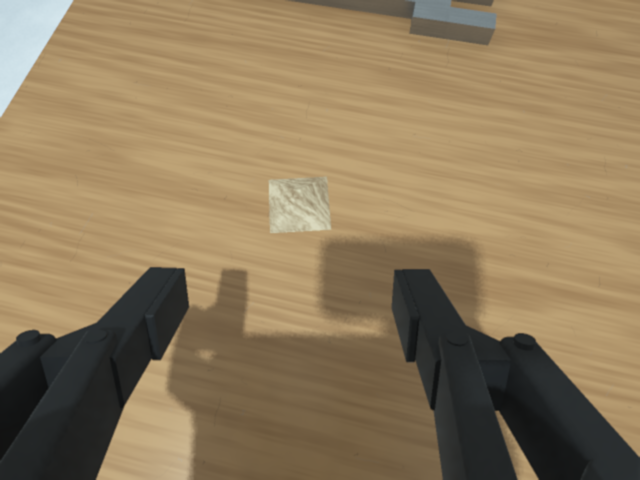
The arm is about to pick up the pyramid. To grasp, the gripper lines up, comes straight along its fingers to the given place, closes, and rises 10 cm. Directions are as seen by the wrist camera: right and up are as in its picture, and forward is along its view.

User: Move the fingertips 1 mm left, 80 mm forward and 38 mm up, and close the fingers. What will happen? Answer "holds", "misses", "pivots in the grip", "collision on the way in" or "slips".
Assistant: misses

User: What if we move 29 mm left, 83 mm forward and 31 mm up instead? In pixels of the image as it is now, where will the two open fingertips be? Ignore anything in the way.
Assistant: (178, 207) and (307, 208)
